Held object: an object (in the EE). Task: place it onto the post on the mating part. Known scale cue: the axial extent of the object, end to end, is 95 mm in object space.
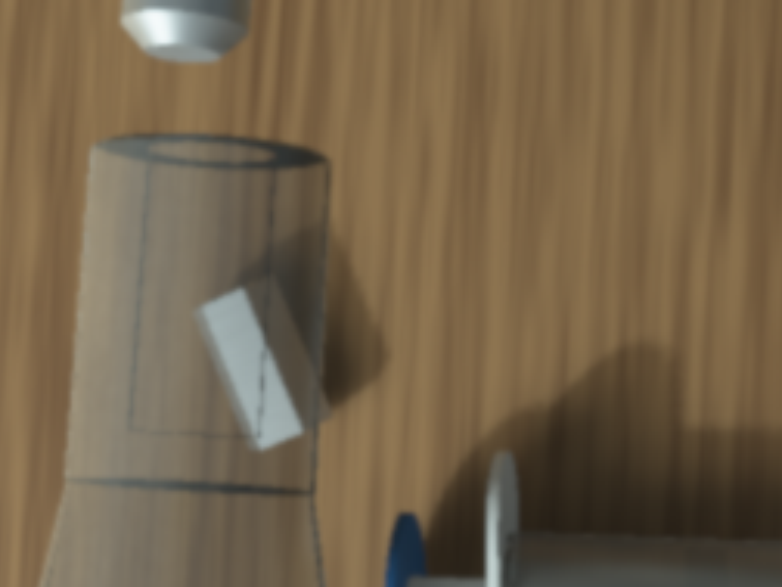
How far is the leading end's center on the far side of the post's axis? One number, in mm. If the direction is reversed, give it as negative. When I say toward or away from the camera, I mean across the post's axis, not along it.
6.6

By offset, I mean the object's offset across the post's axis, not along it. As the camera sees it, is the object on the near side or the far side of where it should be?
the far side
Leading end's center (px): (212, 152)
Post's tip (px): (182, 53)

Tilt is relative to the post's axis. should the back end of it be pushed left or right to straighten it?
left

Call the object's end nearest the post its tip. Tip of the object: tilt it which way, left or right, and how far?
2° to the right
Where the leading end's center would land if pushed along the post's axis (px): (219, 81)
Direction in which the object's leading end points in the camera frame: [0.06, -0.98, 0.21]
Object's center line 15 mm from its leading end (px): (196, 400)

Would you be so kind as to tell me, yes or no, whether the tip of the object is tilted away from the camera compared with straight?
No

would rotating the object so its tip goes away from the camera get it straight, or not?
yes
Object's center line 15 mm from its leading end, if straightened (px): (188, 399)
